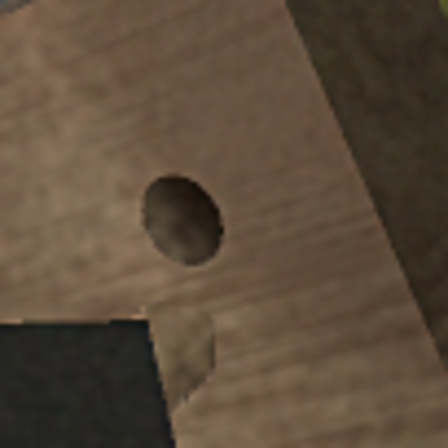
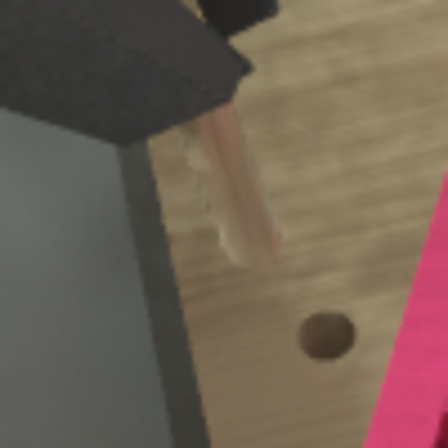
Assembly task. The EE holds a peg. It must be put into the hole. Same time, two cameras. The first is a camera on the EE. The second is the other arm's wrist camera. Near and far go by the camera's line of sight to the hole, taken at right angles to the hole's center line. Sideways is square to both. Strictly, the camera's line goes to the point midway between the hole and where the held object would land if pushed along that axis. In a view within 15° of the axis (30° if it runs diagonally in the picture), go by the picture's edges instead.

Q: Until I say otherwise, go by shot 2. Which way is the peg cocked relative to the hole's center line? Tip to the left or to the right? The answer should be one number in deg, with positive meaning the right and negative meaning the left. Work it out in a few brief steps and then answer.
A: Tip at [262, 264]
20 mm back along its center line: [211, 132]
If it were straight, that would be at [231, 131]
The difference has a component of 20.2 px to the left
At about 11.43 px/mm, that's 20.2 / 11.43 = 1.8 mm
Its tail end leans asin(1.8 / 20) = 5° that way, so its tip points to the right
Answer: 5
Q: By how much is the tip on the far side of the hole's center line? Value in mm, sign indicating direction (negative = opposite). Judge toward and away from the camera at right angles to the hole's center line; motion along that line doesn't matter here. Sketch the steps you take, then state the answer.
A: Shot 2: tip at [262, 264], hole at [326, 335]
Shot 1: tip at [199, 323], hole at [181, 220]
Let g be the gap along the axis, d the offset away from shot 2's camera, and s the offset to the right in shot 2
s ≈ -4.7 mm
In shot 2 it looks 7.9 mm out along the axis: 0.55 g + 0.83 d + 0.02 s = 7.9
In shot 1 it looks 5.4 mm across the axis (down is positive): 0.97 d - 0.25 s = 5.4
Solving: g = 8.0 mm, d = 4.4 mm
Answer: 4.4
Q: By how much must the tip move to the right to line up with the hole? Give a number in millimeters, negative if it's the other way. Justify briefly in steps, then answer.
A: Tip at [262, 264], hole at [326, 335]
Gap along the axis ≈ 7.8 mm
Pushed straight in, it lands at [272, 309]
Its miss has a component of 47.8 px to the left
Scale that way ≈ 10.09 px/mm
Offset = 47.8 / 10.09 = 4.7 mm
Answer: 4.7
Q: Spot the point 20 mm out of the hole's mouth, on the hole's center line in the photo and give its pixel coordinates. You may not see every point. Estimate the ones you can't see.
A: [303, 212]
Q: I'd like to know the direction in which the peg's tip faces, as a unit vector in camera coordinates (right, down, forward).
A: [0.21, 0.63, 0.75]
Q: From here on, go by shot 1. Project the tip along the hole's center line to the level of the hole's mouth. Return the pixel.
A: [269, 270]
